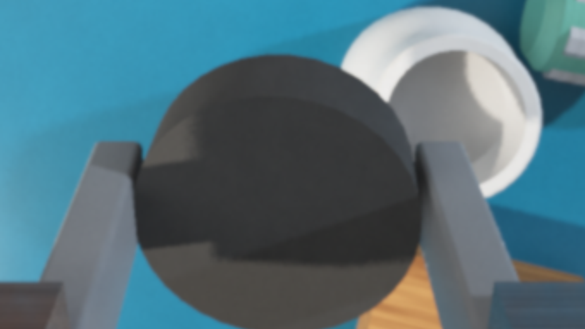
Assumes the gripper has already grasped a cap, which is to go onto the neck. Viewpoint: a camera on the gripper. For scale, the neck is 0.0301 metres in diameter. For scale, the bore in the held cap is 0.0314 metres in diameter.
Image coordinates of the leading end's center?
[281, 171]
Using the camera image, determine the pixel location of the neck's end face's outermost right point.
[538, 120]
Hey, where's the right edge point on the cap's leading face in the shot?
[413, 174]
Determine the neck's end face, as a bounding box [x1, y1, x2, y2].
[373, 38, 538, 200]
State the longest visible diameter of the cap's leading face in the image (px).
260 px
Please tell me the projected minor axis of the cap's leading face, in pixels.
220 px
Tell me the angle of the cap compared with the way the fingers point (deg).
4 degrees
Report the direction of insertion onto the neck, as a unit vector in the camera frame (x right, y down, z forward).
[0.05, -0.07, 1.00]
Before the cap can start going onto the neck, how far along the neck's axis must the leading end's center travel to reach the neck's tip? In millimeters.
Unclear when looking along the axis: about 24 to 39 mm. A side view would help.
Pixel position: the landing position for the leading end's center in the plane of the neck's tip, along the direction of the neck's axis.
[291, 130]
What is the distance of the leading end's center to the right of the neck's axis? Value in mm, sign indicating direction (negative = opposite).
-28.9
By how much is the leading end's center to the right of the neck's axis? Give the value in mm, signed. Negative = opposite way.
-28.9
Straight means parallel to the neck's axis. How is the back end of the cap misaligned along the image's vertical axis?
Tilted down
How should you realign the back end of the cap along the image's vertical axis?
Tilt it up
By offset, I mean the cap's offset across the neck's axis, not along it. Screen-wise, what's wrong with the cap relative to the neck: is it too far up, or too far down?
It's too far down on the screen.
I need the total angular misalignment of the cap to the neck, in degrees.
21 degrees
